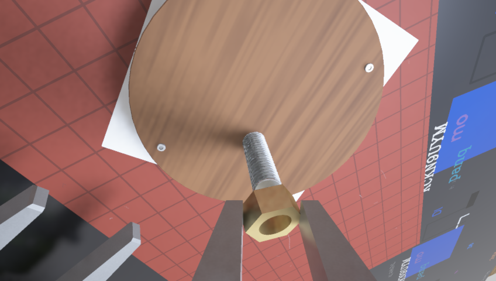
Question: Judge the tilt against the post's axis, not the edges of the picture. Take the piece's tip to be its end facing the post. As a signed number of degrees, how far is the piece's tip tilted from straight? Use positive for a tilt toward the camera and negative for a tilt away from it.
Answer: +14°
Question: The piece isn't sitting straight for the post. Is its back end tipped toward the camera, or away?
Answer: Away
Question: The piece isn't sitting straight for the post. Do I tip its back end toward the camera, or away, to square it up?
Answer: Toward
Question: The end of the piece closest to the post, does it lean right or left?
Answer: It leans left.
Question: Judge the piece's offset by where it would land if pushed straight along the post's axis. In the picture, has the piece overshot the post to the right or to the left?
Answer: It has overshot to the left.
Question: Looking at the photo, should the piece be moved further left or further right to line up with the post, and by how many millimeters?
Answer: Further right, 1.8 mm
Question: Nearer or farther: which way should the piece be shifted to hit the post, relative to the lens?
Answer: Nearer
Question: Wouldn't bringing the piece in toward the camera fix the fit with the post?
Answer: Yes
